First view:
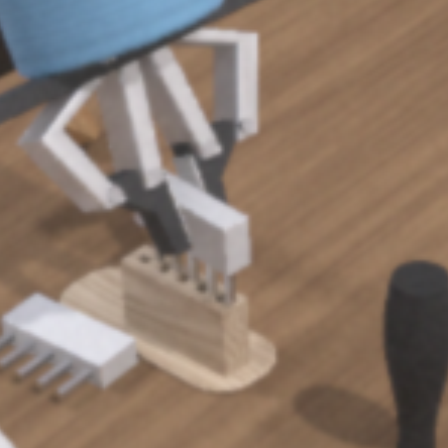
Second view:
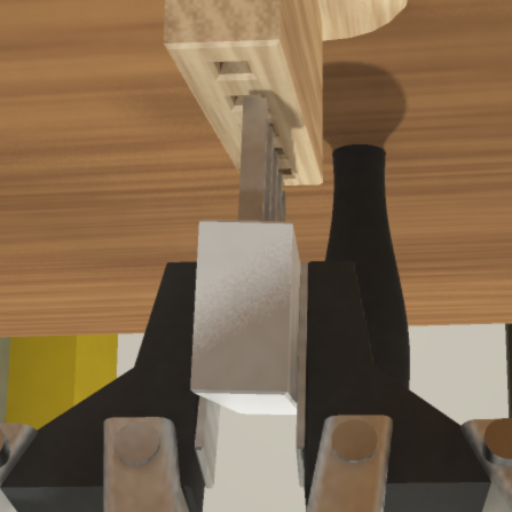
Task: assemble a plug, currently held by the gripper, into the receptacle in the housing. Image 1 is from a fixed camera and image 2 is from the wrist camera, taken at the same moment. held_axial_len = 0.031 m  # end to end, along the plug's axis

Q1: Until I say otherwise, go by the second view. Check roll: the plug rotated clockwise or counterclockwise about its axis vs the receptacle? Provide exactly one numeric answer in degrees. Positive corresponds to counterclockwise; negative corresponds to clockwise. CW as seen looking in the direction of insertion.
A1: -4
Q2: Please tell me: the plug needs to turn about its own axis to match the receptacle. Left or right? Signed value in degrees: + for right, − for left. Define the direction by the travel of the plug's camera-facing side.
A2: -4
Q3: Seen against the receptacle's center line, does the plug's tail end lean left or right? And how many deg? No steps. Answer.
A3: 2° left
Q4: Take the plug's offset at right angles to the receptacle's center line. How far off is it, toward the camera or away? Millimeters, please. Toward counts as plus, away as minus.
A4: -4.7 mm
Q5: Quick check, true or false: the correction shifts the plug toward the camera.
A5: True
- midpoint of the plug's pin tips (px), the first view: [195, 280]
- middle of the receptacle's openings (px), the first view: [183, 278]
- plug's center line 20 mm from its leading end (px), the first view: [190, 225]
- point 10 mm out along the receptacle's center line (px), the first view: [181, 250]
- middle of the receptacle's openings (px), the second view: [259, 130]
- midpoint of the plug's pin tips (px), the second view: [268, 154]
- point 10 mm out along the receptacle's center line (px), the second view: [258, 213]
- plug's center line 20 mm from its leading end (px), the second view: [261, 316]
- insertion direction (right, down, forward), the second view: [-0.01, -0.99, 0.17]
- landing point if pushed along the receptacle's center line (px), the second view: [268, 145]
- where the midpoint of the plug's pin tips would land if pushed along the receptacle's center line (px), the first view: [195, 283]
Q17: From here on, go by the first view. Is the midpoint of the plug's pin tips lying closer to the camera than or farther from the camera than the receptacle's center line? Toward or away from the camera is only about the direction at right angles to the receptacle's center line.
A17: closer
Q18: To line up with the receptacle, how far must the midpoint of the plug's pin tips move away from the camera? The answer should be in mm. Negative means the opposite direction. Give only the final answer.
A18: 3.3
